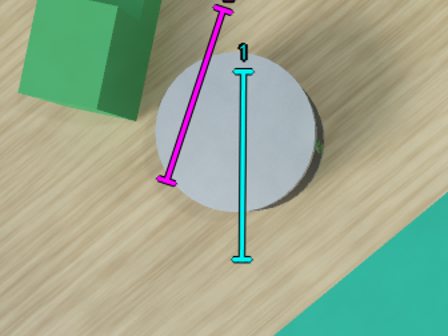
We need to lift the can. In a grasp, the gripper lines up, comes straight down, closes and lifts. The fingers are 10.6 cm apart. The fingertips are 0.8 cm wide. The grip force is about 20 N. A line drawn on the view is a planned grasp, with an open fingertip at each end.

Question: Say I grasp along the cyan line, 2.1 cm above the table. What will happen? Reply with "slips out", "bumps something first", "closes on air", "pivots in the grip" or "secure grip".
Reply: bumps something first
